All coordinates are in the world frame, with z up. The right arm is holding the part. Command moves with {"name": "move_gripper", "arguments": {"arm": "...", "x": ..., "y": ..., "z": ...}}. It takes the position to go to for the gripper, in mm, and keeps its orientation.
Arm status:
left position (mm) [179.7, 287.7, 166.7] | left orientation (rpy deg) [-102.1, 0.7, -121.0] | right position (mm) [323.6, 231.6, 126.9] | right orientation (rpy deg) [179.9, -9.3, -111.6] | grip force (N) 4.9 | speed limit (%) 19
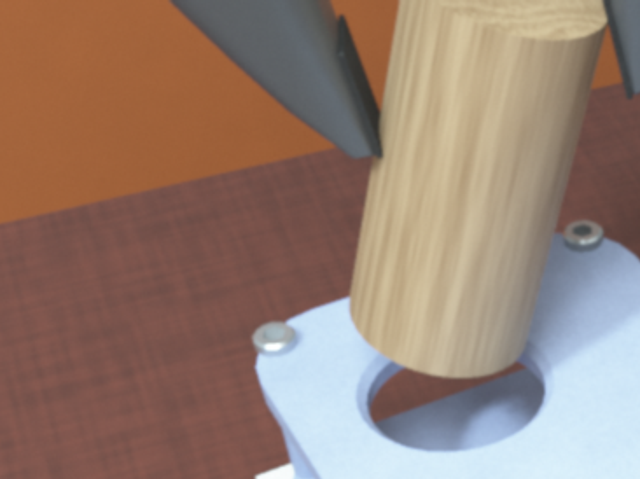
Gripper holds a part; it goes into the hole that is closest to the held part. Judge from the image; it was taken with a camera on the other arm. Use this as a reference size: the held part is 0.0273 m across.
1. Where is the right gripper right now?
[323.6, 231.6, 126.9]
